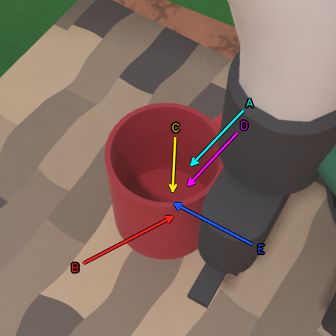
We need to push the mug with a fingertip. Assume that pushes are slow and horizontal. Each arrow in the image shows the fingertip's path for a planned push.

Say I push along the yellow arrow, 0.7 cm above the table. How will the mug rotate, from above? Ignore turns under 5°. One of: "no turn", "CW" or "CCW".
no turn
